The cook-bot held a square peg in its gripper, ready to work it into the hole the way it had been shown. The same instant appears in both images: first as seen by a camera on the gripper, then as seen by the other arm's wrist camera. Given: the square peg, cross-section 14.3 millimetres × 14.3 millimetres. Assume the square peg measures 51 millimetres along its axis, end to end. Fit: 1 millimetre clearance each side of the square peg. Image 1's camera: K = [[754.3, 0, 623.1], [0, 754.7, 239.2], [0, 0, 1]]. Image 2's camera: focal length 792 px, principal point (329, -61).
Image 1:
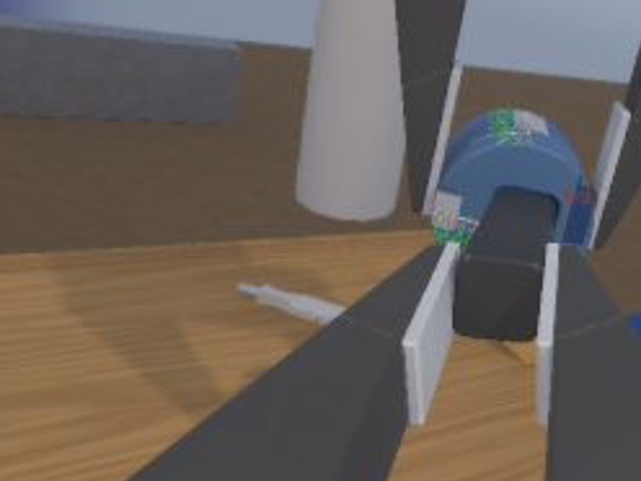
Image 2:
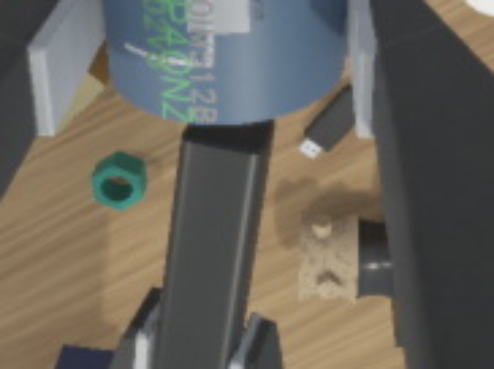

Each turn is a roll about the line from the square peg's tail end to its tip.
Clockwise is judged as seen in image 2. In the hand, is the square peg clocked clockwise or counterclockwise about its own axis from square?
counterclockwise

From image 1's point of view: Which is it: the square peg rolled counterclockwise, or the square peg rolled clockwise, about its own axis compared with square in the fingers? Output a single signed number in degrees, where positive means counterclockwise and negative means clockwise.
-6

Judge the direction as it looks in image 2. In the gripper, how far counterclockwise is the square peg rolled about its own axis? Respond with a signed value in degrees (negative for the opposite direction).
6

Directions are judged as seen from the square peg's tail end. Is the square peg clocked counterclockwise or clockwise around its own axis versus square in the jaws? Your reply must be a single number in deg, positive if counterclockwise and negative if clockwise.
-6
